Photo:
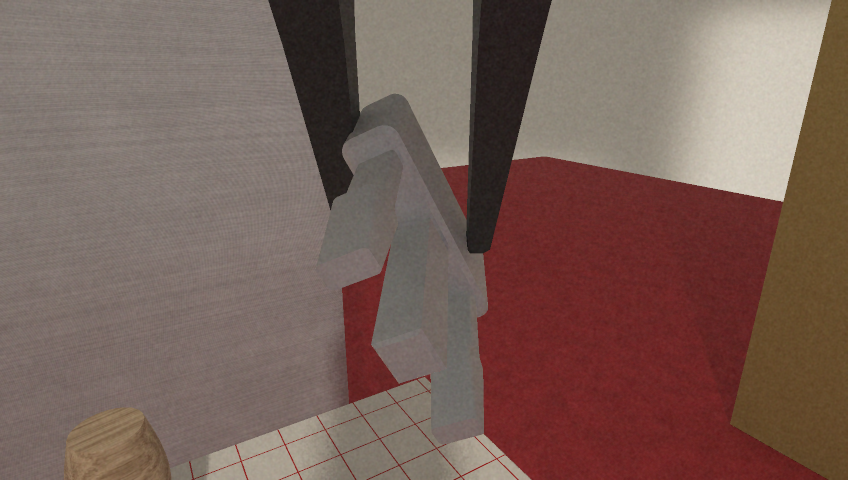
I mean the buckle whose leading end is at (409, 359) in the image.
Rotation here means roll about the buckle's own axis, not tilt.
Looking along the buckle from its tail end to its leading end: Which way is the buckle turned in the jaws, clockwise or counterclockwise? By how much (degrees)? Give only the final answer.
25.3 degrees clockwise
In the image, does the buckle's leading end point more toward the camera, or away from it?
Toward
